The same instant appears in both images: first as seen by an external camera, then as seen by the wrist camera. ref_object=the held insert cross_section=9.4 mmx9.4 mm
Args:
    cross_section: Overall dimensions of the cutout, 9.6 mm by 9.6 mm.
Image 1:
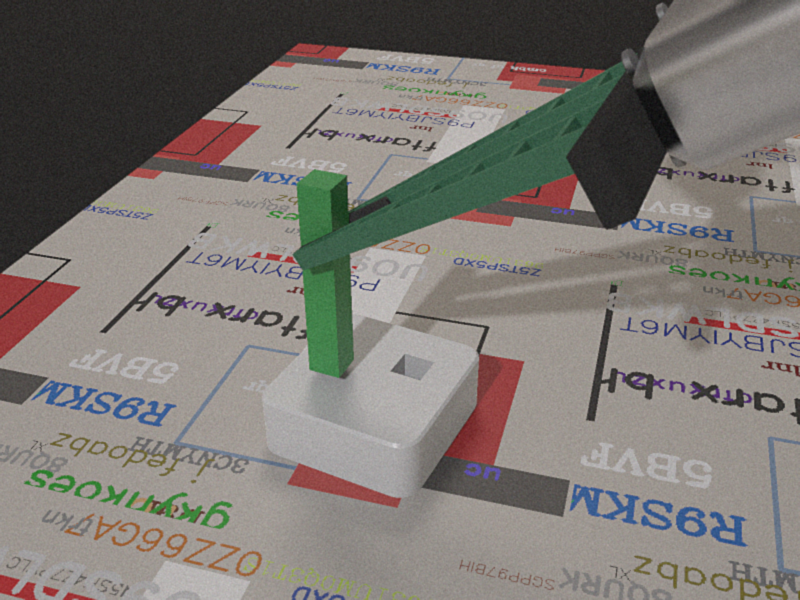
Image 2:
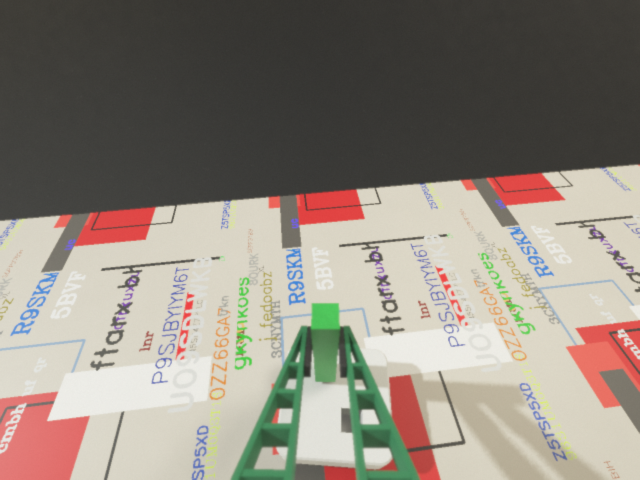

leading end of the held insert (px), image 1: (331, 364)
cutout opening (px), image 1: (412, 366)
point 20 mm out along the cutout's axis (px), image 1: (412, 308)
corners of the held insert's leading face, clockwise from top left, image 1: (324, 352), (354, 359), (339, 378), (309, 370)
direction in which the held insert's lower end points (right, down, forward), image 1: [0.00, 0.84, 0.54]
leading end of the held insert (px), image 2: (325, 371)
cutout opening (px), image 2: (351, 420)
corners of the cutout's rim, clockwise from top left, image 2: (341, 407), (362, 409), (363, 434), (340, 432)
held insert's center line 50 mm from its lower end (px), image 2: (325, 325)
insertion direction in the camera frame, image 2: [0.01, 0.64, 0.76]
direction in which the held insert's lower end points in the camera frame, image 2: [0.01, 0.64, 0.76]
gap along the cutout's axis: 0.0027 m
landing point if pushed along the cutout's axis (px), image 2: (325, 373)
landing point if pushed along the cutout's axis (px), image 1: (332, 372)
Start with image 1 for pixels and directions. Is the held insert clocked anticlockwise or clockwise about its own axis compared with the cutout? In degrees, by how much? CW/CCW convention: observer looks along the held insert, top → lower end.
anticlockwise, 3°
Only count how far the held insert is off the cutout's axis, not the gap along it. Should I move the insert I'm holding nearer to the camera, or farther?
I should move it farther.
